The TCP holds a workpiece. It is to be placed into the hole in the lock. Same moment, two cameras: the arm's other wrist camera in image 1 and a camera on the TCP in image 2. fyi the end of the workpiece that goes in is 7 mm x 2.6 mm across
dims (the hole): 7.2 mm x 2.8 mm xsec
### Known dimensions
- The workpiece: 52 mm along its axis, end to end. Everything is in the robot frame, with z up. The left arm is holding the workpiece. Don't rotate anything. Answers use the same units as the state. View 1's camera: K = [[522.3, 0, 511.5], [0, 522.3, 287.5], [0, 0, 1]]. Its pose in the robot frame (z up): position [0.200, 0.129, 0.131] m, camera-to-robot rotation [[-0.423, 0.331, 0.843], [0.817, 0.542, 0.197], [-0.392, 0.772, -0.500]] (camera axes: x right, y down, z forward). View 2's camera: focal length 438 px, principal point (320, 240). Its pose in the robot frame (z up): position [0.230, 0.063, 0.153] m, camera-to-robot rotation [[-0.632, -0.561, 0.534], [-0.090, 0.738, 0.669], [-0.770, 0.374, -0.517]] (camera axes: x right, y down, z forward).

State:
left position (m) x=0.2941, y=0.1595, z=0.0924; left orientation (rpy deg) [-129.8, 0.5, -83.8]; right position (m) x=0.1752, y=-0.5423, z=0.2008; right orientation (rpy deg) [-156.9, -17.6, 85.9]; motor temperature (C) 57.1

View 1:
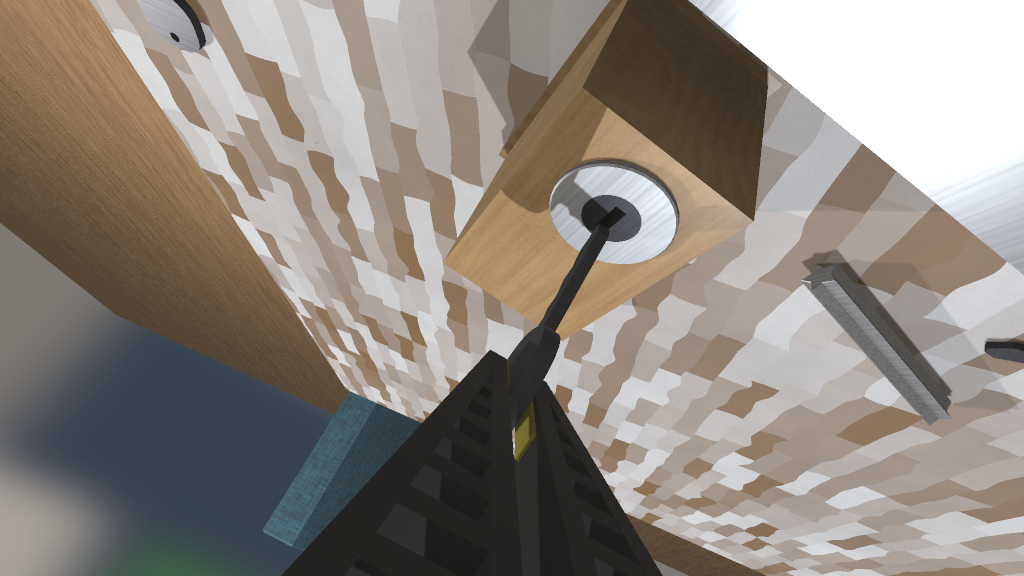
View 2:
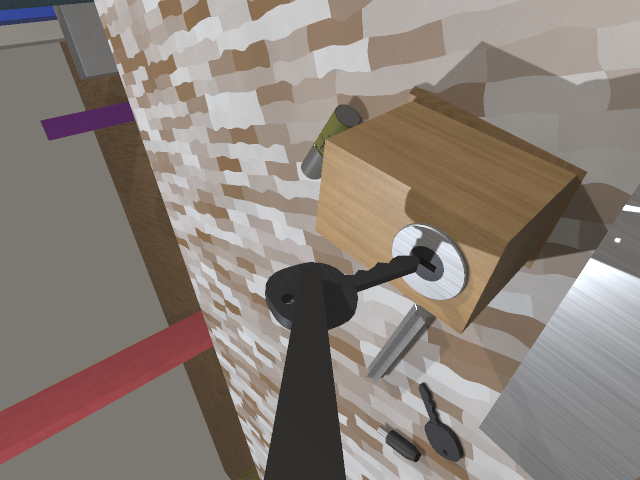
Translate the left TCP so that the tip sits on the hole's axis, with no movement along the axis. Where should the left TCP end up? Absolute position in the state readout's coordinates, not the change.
x=0.2911, y=0.1592, z=0.0921
